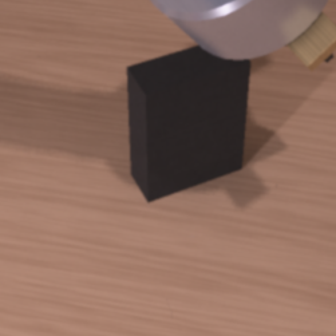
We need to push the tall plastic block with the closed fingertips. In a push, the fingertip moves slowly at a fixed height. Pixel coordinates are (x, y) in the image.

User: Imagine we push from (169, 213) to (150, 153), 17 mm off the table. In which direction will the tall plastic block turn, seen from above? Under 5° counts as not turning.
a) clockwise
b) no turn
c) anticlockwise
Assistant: a
